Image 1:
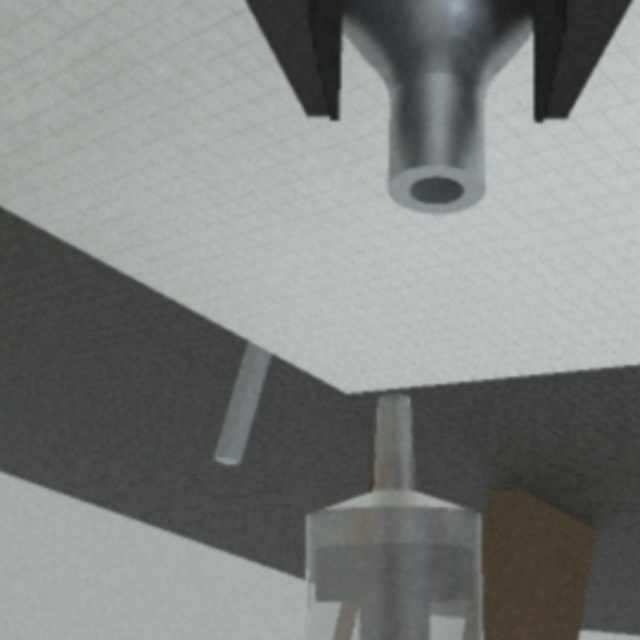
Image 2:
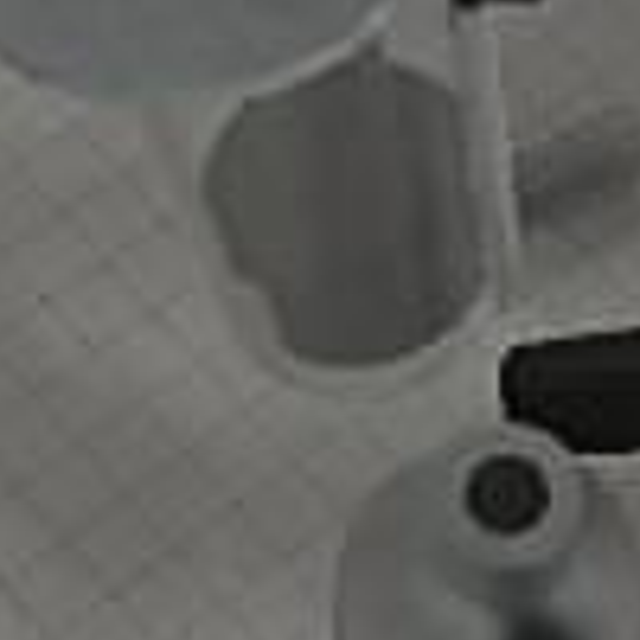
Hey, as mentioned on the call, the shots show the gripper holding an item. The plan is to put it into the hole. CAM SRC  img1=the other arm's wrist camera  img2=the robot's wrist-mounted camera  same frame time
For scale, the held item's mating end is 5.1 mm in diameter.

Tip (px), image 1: [394, 398]
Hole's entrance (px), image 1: [436, 191]
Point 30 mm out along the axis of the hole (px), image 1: [435, 423]
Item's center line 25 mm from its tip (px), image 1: [394, 600]
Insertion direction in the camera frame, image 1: [0.00, -0.95, 0.32]
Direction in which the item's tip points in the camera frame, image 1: [-0.01, -0.97, 0.23]
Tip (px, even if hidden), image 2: [381, 327]
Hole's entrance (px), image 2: [507, 495]
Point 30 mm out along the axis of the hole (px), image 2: [525, 367]
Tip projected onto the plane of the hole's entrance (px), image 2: [381, 430]
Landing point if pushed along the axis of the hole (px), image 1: [397, 228]
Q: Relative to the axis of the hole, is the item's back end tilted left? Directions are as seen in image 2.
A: Yes
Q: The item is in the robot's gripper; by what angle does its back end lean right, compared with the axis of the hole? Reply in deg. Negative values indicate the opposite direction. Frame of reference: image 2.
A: -5
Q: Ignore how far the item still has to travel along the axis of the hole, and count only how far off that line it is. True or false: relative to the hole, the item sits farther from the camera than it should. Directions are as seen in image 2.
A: True
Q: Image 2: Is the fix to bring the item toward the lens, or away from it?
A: Toward the lens, 4.7 mm.
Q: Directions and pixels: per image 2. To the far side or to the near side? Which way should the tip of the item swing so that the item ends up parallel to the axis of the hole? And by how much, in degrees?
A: Near side, 1°
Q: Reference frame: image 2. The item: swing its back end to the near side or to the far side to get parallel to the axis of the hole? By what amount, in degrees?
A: Far side, 1°
